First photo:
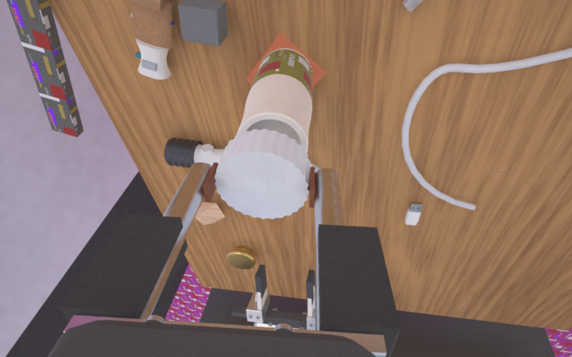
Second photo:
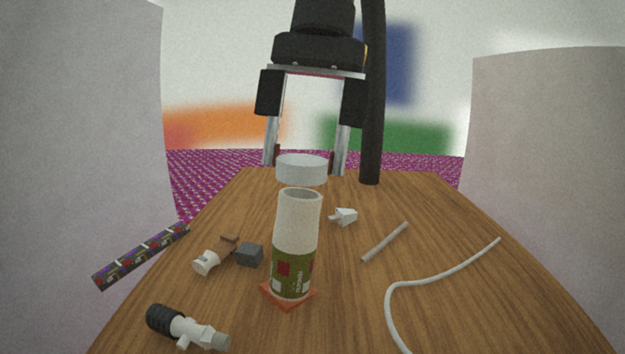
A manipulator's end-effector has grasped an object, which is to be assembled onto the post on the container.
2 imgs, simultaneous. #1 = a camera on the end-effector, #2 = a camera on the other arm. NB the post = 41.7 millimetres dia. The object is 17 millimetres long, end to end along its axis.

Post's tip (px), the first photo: (271, 146)
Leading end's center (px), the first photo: (266, 165)
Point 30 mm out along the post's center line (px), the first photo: (265, 177)
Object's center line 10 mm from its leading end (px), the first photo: (263, 178)
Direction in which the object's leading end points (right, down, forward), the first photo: [0.10, -0.68, 0.73]
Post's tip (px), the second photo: (300, 193)
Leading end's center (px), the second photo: (301, 177)
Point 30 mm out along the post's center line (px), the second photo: (304, 162)
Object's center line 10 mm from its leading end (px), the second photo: (301, 167)
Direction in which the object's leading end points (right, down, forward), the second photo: [-0.08, 0.95, 0.31]
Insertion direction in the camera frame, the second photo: [-0.13, 0.97, 0.21]
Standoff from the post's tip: 15.8 mm
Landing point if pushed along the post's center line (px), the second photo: (299, 193)
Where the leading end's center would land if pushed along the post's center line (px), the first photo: (269, 150)

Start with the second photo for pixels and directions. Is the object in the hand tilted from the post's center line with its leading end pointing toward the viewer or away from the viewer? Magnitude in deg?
6 degrees away

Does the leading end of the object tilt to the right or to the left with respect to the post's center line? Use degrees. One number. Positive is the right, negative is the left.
+3

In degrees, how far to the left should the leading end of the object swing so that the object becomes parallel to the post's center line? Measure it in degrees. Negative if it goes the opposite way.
+3

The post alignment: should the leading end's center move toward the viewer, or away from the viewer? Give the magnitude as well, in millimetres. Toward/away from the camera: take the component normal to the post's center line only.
2.5 mm away

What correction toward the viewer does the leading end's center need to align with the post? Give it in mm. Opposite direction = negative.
-2.5

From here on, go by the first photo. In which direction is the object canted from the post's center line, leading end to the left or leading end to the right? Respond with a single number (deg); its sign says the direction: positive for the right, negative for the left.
+1
